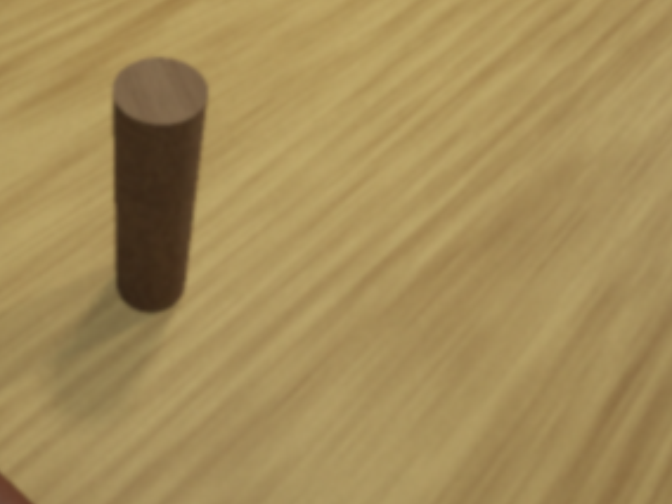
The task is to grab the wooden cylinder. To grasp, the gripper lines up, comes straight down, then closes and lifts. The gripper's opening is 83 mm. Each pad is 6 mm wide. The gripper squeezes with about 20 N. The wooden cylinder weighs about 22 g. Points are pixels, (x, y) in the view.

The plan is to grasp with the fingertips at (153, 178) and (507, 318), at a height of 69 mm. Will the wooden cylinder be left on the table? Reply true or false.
true
